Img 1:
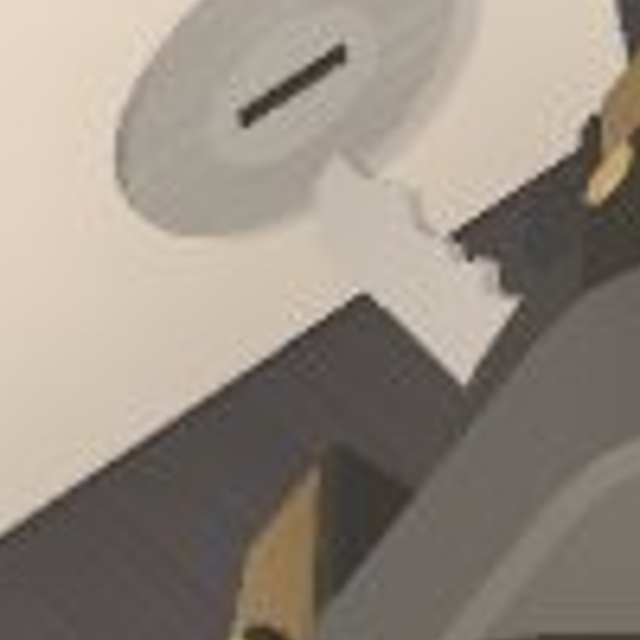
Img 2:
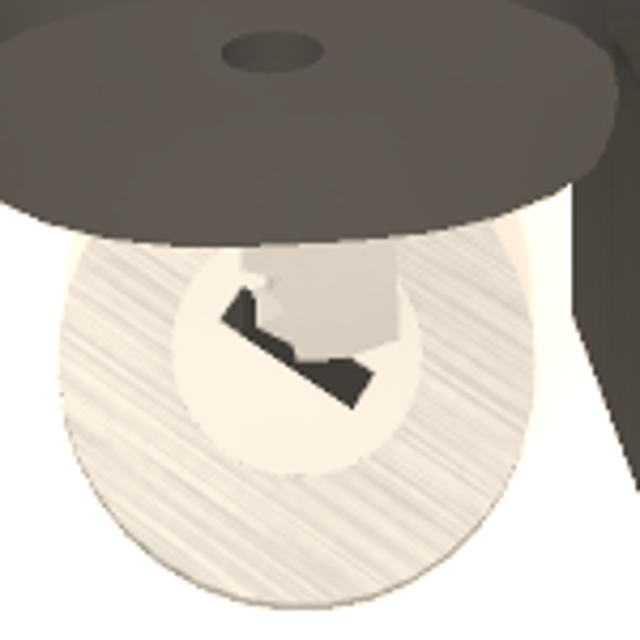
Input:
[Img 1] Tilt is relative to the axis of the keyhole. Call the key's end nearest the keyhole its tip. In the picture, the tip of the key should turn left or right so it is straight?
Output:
right

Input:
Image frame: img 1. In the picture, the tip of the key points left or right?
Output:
left

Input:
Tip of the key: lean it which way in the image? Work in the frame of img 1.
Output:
Right

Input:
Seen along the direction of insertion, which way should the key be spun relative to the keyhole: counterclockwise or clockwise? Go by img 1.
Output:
It should be spun clockwise.

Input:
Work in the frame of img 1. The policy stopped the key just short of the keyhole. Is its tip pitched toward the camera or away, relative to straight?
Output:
Its tip is pitched away from the camera.

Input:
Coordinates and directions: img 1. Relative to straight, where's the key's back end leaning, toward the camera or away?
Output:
It's leaning toward the camera.

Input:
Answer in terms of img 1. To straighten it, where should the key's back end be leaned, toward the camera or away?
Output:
It should be leaned away from the camera.

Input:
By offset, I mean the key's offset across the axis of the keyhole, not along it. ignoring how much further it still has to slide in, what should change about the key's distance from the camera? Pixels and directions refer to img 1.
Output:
make it farther

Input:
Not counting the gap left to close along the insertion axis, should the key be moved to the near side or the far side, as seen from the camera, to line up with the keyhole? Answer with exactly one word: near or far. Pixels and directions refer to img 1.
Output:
far

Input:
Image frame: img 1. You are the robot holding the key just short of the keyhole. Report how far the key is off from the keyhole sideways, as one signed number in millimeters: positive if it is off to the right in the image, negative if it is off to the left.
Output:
-2 mm
